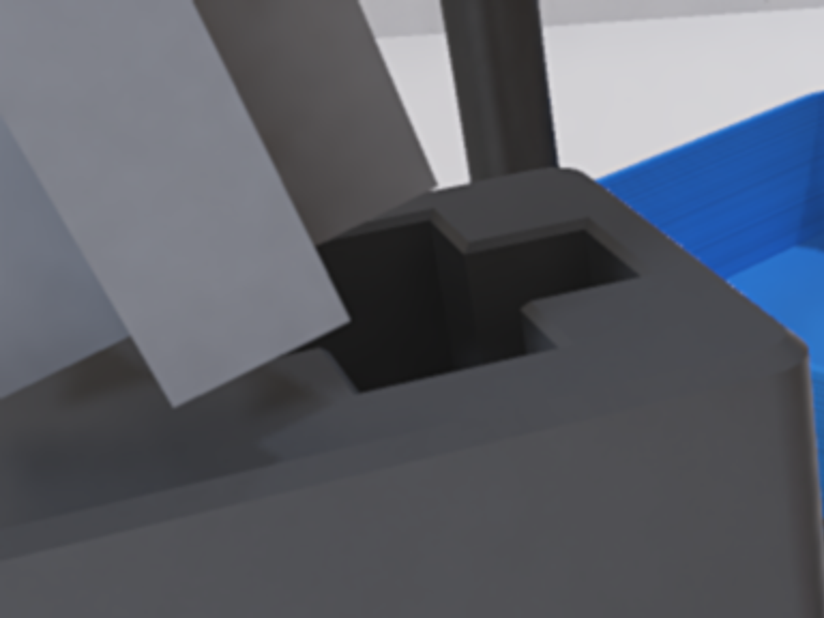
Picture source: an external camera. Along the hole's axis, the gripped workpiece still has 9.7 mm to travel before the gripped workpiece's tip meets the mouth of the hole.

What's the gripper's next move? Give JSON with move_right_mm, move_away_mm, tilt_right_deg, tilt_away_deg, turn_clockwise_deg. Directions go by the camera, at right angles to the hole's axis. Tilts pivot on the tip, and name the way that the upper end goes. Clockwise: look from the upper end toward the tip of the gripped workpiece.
{"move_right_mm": 15.9, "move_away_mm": 9.7, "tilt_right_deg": 13, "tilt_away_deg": 14, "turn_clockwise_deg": 0}

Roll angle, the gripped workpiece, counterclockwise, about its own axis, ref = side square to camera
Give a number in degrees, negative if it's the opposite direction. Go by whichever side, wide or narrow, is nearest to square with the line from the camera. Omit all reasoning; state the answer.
0.4
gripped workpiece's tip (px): [198, 249]
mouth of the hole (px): [398, 292]
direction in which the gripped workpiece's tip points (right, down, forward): [0.22, 0.67, 0.71]
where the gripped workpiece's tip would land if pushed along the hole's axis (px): [222, 358]
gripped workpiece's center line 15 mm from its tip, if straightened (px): [158, 70]
